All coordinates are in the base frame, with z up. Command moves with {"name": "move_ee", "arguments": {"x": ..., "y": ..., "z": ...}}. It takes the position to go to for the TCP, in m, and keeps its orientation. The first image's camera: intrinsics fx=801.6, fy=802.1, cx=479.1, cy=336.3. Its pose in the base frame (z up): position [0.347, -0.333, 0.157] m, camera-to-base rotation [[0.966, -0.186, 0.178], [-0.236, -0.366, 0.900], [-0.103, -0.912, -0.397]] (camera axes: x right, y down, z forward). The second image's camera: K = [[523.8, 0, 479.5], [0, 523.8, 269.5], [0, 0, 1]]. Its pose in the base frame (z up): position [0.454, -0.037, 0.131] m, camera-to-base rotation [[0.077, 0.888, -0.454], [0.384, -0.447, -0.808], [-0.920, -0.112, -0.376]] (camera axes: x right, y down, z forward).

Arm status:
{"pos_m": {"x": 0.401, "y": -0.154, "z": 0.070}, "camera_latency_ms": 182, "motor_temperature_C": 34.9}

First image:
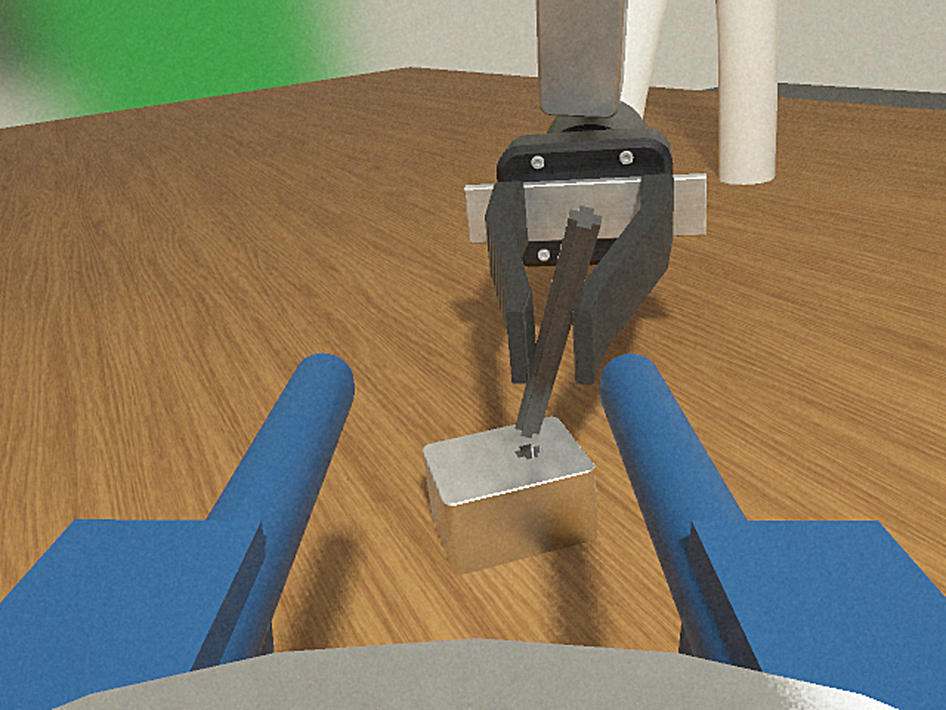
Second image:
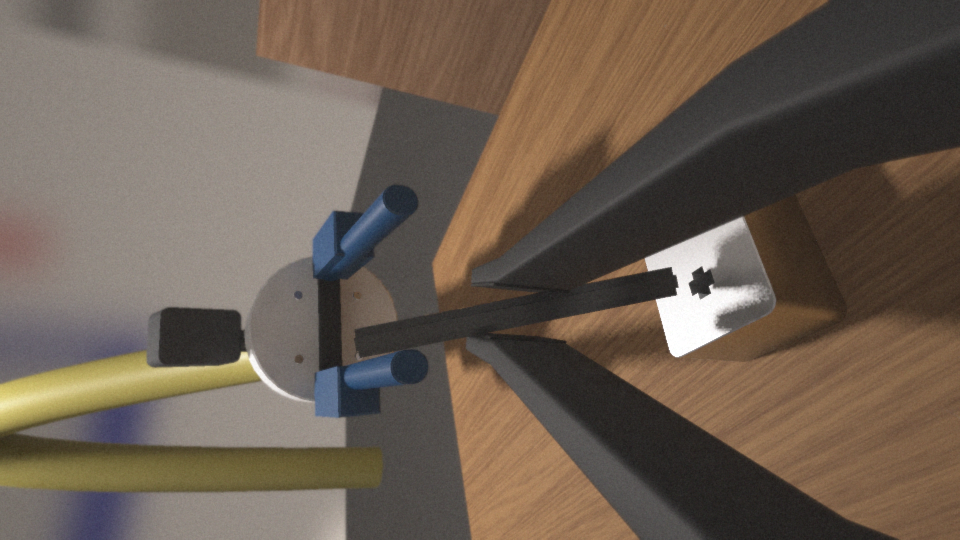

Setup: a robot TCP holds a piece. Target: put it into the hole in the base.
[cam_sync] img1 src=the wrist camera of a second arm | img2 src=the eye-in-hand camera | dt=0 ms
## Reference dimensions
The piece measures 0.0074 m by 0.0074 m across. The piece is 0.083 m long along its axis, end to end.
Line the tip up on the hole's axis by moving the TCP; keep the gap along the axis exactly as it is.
{"name": "move_ee", "arguments": {"x": 0.401, "y": -0.153, "z": 0.070}}
